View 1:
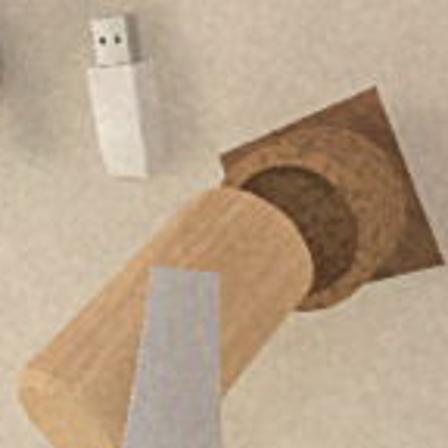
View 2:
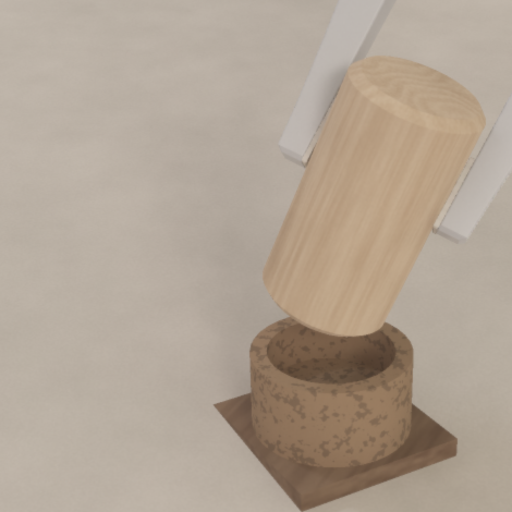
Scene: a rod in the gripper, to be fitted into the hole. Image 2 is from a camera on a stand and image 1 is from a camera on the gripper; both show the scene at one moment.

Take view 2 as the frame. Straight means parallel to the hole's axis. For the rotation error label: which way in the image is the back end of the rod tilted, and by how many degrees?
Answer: Right, 21°
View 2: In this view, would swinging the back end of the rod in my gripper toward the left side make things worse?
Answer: No
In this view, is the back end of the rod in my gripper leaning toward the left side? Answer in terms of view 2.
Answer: No
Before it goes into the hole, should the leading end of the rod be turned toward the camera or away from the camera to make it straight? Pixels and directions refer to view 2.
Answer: toward
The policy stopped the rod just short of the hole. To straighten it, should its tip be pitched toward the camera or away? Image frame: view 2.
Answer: Its tip should be pitched toward the camera.
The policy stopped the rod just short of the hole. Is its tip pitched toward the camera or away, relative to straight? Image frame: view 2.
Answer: Its tip is pitched away from the camera.
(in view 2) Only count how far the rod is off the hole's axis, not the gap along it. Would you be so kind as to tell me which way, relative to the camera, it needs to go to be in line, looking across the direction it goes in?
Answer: Away from the camera
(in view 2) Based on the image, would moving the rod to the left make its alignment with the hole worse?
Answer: Yes
